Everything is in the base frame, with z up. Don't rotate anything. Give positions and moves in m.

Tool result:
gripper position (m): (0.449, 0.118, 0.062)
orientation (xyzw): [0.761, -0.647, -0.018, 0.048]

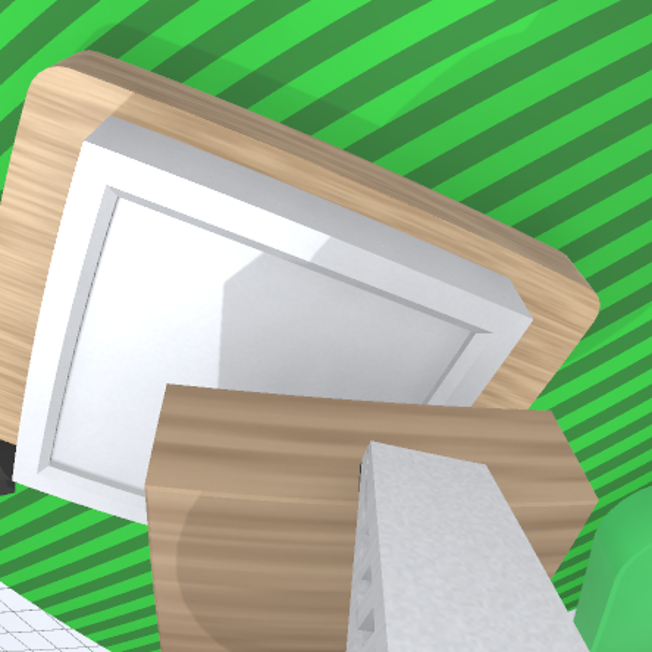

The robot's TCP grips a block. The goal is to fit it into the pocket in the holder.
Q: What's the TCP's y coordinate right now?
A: 0.118
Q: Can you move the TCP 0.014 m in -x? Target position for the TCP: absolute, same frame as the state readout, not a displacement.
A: (0.435, 0.118, 0.062)
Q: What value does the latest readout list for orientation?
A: [0.761, -0.647, -0.018, 0.048]
